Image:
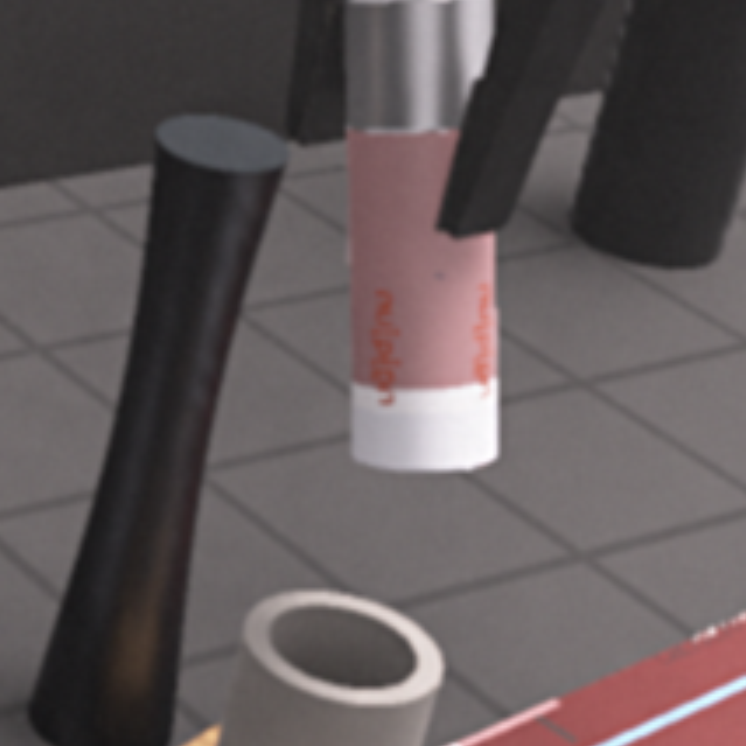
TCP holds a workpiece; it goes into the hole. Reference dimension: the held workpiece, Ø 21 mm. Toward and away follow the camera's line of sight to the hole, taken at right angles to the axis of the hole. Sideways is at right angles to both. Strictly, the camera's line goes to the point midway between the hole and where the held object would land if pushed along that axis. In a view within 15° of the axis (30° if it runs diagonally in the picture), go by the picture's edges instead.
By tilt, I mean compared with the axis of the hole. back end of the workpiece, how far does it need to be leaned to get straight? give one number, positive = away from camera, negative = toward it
-14.8°

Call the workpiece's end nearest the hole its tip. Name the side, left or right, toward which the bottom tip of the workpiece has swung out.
right

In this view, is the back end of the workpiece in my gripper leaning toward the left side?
Yes

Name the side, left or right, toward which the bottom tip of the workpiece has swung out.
right

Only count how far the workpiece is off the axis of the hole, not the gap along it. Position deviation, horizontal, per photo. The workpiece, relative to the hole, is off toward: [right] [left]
Right

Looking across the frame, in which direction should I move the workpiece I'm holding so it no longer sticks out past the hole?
To the left.
